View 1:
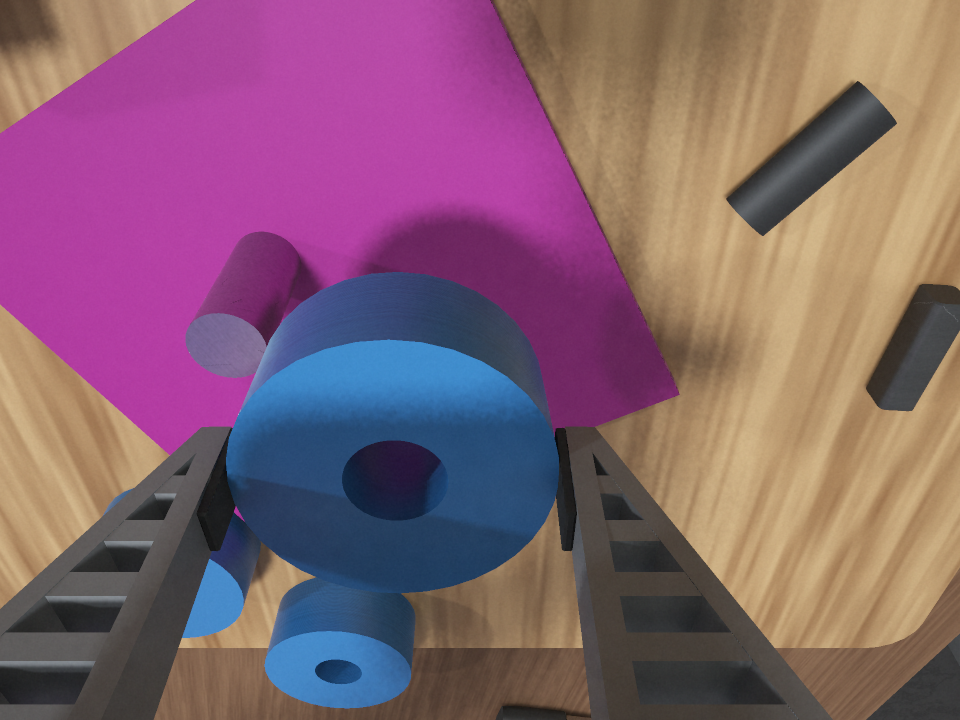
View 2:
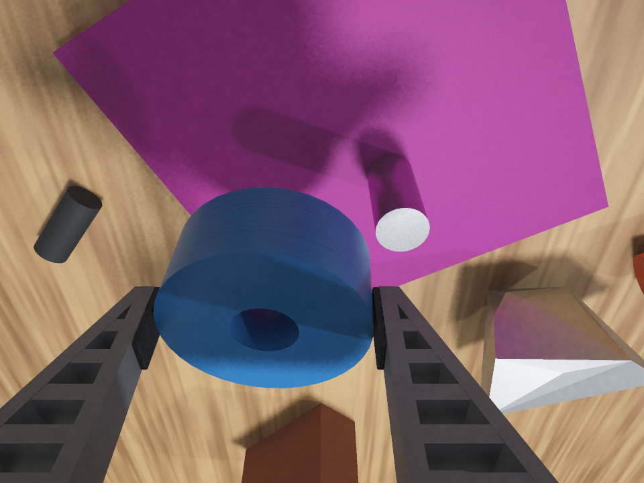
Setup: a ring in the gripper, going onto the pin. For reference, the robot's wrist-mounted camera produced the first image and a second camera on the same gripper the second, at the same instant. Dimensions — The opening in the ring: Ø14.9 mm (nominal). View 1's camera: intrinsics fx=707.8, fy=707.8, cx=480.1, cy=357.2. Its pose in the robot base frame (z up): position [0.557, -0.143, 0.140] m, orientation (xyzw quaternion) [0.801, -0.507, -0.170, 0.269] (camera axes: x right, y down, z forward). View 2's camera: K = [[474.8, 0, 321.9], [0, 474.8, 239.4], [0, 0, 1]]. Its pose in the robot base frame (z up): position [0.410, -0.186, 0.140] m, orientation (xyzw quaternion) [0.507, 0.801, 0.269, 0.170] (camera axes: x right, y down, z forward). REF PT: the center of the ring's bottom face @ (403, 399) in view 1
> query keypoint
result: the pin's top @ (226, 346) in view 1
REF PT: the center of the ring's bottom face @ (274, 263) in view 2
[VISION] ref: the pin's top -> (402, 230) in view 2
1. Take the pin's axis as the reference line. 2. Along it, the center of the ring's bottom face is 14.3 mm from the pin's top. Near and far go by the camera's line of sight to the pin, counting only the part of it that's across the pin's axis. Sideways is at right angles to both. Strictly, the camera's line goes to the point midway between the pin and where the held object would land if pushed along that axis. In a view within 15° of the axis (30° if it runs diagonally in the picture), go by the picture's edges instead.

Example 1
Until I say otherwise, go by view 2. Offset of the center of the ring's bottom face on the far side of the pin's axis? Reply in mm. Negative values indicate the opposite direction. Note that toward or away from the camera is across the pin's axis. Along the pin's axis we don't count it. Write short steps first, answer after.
View 2: leading end at (274, 263), pin at (402, 230)
View 1: leading end at (403, 399), pin at (226, 346)
Let g be the gap along the axis, d the offset away from view 2's camera, and s the offset to the right in view 2
s ≈ -33.0 mm
In view 2 it looks 1.0 mm out along the axis: 0.6 g + 0.78 d + 0.17 s = 1.0
In view 1 it looks -3.5 mm out along the axis: 0.65 g - 0.62 d + 0.44 s = -3.5
Solving: g = 14.4 mm, d = -2.6 mm
=> -2.6

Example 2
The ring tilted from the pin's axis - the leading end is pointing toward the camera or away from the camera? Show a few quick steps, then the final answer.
If it were straight, the ring would be seen about 40° from end-on
It's seen about 46° from end-on
Its back end leans 46 - 40 = 6° away from the camera, so its leading end points toward the camera
=> toward

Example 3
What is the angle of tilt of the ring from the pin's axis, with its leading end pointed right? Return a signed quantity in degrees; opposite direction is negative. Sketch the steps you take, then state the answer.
Leading end at (274, 263)
20 mm back along its center line: (264, 330)
If it were straight, that would be at (267, 324)
The difference has a component of 4.3 px left
At about 4.69 px/mm, that's 4.3 / 4.69 = 0.9 mm
Its back end leans asin(0.9 / 20) = 3° that way, so its leading end points right
=> +3

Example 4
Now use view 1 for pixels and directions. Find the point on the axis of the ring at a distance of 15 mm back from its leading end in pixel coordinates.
(397, 458)

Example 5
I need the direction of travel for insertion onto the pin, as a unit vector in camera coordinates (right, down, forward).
[0.00, -0.60, 0.80]

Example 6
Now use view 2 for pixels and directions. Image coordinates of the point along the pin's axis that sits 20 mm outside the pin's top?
(414, 280)

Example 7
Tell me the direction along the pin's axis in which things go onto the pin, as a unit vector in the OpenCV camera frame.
[0.00, -0.60, 0.80]

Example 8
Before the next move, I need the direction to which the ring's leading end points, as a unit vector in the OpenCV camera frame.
[0.04, -0.67, 0.74]

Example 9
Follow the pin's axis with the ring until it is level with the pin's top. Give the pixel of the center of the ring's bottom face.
(279, 229)

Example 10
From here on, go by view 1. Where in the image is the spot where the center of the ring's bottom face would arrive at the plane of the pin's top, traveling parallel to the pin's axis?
(409, 348)
